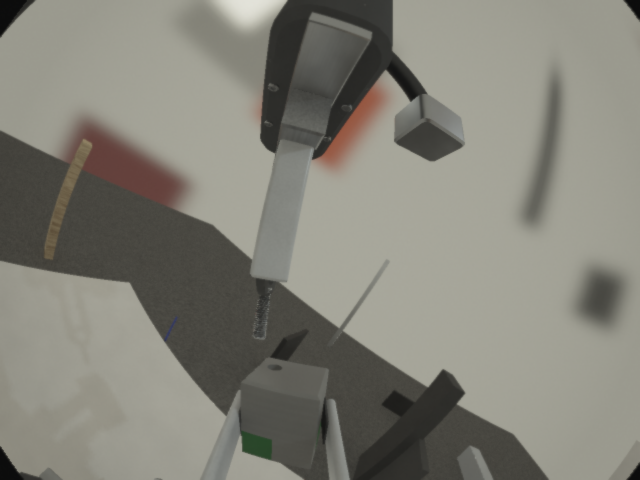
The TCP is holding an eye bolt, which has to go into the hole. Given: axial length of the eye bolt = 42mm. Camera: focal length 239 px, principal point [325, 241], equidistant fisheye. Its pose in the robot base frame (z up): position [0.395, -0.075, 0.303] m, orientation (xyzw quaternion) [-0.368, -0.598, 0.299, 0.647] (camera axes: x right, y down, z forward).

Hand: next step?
Tilt the eye bolt's tail end 3° to the left and 6° toward the viewer, pivoting on its tip. Move the eye bolt 0.008 m to the right and 0.007 m toward the viewer. Then slide it straight in.

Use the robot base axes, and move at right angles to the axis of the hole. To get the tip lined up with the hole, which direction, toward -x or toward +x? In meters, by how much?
0.006 m +x

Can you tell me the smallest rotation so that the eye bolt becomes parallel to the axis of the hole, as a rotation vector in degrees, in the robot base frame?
[2, 6, 3]

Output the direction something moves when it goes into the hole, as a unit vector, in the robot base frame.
[0.14, 0.44, -0.89]
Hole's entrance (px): [274, 367]
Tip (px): [258, 337]
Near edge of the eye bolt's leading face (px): [258, 339]
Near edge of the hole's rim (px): [274, 370]
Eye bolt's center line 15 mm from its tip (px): [263, 305]
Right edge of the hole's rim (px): [282, 367]
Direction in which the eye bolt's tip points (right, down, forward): [-0.14, 0.97, -0.22]
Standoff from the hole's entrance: 0.011 m
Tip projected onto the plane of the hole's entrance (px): [257, 359]
